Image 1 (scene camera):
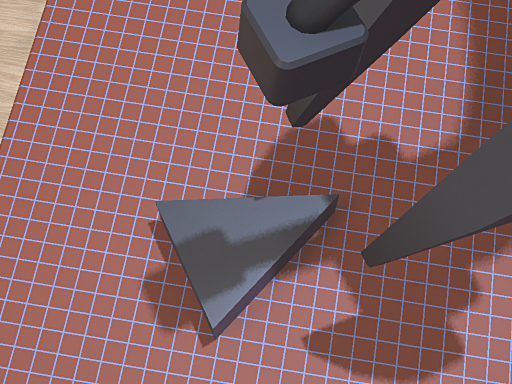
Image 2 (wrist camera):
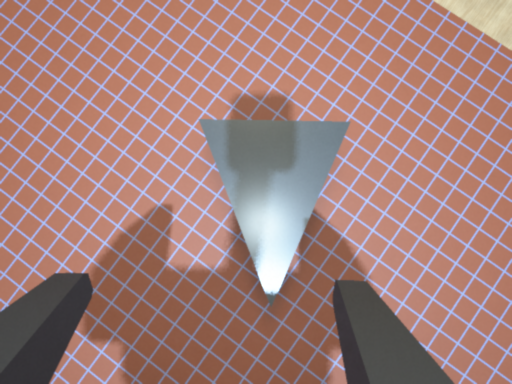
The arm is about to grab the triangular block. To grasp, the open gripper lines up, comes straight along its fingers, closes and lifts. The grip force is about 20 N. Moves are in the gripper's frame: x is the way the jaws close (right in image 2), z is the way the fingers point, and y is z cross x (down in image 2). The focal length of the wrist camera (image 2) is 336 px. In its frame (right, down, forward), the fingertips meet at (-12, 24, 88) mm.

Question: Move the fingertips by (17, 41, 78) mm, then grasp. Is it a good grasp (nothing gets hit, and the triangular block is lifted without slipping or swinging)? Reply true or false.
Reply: true

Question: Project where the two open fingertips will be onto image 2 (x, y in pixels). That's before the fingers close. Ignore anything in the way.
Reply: (208, 233) and (330, 236)

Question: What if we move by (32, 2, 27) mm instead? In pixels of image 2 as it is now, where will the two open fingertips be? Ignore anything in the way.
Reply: (222, 229) and (414, 234)

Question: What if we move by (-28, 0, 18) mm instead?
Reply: (27, 238) and (232, 243)

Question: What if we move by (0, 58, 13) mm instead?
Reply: (140, 369) and (309, 375)

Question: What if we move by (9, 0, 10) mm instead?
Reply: (138, 257) and (360, 263)

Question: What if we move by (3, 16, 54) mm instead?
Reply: (163, 218) and (313, 221)

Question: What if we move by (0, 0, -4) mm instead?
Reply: (84, 292) and (336, 299)

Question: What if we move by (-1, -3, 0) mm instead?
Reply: (83, 271) and (331, 278)

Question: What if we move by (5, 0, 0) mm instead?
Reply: (111, 282) and (354, 288)
